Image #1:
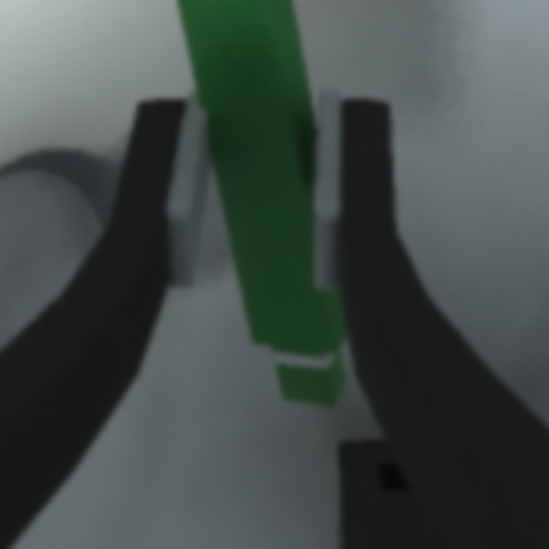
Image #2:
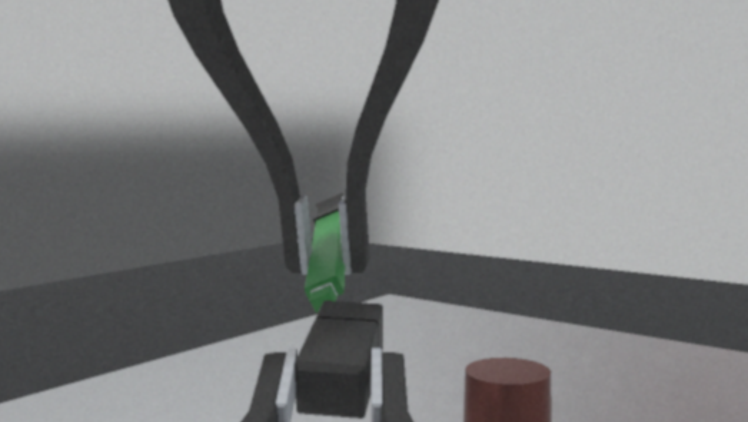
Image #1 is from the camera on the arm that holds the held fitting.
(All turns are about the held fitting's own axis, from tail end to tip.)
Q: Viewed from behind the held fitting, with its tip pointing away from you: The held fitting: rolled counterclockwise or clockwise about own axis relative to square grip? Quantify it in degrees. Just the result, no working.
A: 20 degrees clockwise
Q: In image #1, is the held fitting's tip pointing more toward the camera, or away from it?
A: Away
